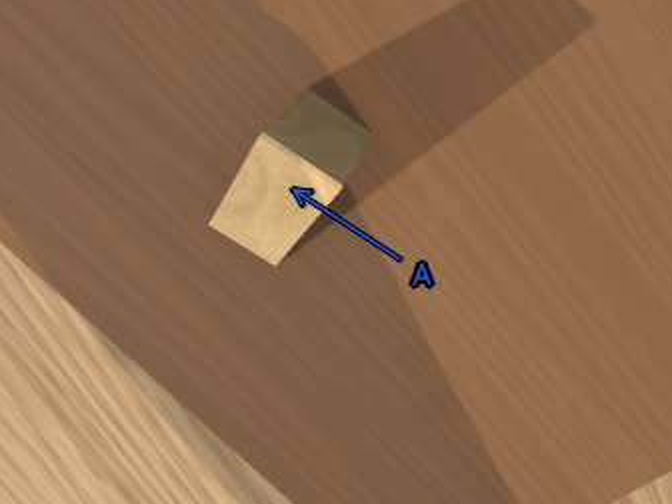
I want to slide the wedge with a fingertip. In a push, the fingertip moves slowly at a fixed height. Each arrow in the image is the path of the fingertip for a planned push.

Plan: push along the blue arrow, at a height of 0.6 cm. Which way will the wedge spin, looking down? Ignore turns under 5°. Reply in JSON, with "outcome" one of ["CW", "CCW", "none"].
{"outcome": "CW"}
